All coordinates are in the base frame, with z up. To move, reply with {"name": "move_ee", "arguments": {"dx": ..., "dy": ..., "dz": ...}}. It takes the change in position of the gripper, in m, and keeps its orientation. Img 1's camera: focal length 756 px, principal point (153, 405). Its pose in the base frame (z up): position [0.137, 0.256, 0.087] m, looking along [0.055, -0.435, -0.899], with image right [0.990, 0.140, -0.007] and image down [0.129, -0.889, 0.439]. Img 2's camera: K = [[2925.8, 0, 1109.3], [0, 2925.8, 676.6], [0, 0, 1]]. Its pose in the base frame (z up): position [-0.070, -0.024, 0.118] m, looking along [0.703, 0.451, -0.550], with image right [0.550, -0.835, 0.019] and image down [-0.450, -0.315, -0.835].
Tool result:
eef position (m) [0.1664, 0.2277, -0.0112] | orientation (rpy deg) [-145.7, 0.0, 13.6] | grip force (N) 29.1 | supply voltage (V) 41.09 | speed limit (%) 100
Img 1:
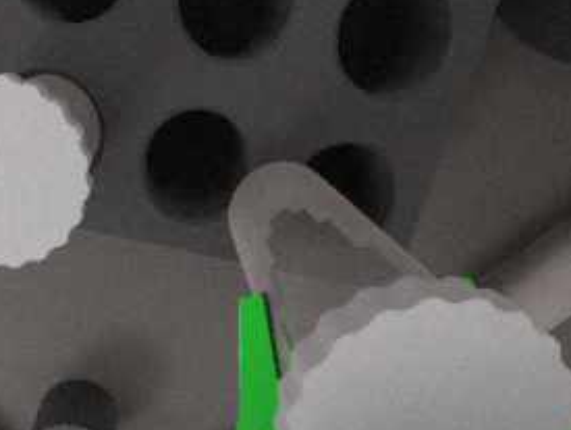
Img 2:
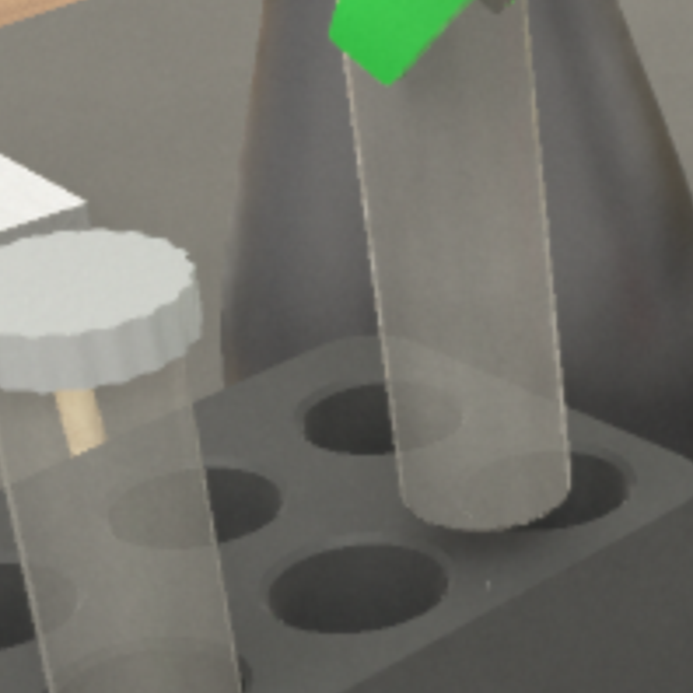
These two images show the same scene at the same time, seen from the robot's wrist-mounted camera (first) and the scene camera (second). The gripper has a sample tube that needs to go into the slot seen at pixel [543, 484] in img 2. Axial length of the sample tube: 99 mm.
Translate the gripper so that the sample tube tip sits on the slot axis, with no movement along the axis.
{"name": "move_ee", "arguments": {"dx": 0.0144, "dy": 0.0040, "dz": 0.0000}}
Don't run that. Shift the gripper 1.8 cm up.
{"name": "move_ee", "arguments": {"dx": 0.0000, "dy": 0.0000, "dz": 0.0180}}
